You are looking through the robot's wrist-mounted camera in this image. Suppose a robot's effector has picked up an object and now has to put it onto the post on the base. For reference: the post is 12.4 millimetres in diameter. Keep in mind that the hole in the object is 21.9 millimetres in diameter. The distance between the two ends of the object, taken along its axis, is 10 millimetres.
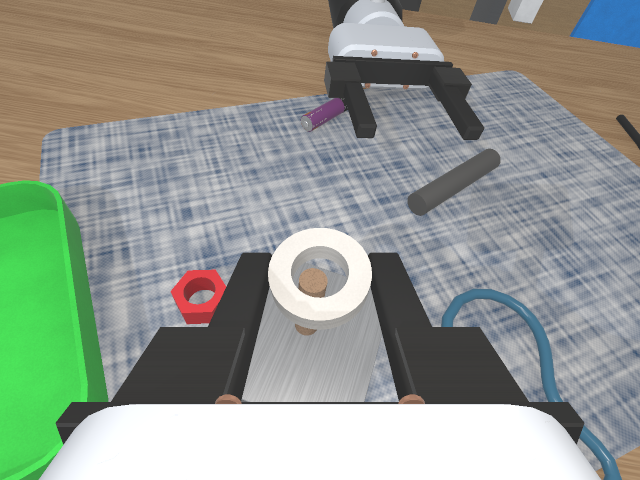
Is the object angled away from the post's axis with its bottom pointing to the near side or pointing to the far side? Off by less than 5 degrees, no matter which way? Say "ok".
Far side
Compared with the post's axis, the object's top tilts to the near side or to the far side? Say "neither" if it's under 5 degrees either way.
Near side
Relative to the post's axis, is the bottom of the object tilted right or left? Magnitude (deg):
5 degrees right
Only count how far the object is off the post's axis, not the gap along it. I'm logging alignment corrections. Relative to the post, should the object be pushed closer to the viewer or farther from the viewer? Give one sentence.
It should be pushed farther from the viewer.
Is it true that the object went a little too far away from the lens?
No
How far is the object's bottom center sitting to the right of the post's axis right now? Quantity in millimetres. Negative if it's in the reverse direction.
+2.9
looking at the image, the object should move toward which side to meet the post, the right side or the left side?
the left side
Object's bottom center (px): (320, 282)
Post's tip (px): (313, 280)
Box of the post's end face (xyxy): [299, 268, 327, 292]
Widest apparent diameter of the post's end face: 29 px
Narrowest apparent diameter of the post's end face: 24 px
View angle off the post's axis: 32 degrees
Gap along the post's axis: 10.7 mm
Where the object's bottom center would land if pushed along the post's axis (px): (317, 295)
